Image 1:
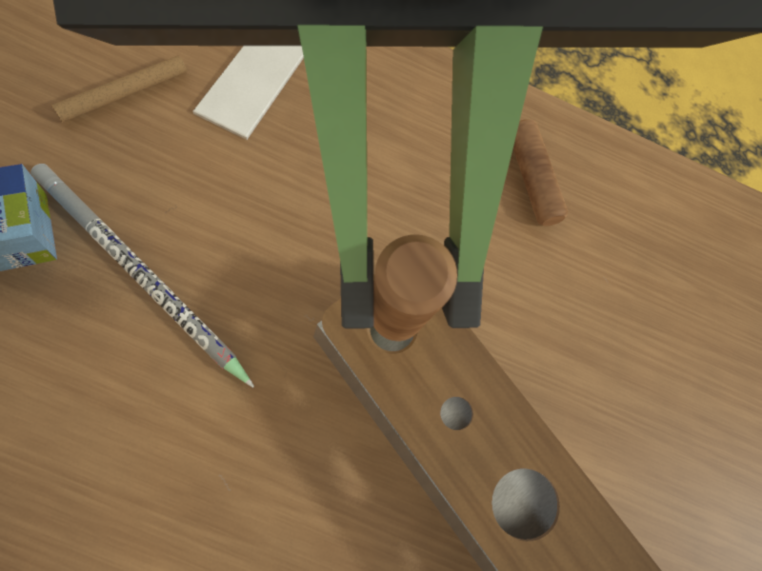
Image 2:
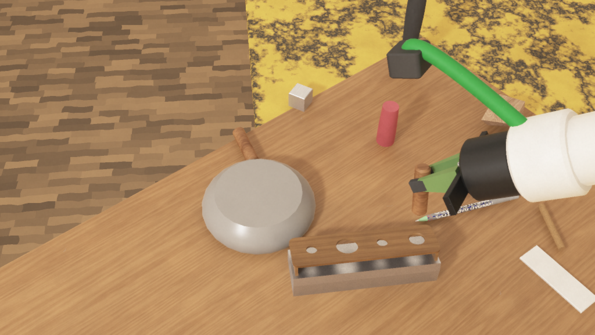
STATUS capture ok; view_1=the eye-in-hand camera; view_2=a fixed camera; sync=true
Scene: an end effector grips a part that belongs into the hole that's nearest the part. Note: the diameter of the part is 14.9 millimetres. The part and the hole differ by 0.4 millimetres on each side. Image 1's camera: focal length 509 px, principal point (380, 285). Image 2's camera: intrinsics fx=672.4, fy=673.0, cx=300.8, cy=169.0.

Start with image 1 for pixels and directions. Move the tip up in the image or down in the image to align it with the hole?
Up
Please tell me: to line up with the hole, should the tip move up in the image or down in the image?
Up
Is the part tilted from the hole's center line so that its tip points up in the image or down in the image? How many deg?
Up, 1°
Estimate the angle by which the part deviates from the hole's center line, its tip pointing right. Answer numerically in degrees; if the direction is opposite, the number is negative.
-1
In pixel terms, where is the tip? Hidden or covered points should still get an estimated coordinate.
(397, 315)
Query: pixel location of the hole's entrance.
(392, 328)
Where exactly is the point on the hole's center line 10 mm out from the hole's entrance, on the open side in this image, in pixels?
(393, 324)
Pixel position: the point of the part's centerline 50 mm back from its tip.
(414, 277)
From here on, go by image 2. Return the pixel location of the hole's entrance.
(417, 238)
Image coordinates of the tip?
(419, 212)
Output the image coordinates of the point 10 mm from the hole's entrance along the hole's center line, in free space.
(417, 231)
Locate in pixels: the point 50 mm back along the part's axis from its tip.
(422, 171)
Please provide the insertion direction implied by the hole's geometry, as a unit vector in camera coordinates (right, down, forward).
[0.01, 0.81, 0.59]
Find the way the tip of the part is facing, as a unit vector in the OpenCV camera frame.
[0.04, 0.81, 0.59]
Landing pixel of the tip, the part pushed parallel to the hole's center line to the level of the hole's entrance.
(416, 238)
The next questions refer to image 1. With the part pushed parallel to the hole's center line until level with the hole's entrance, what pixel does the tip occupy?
(392, 331)
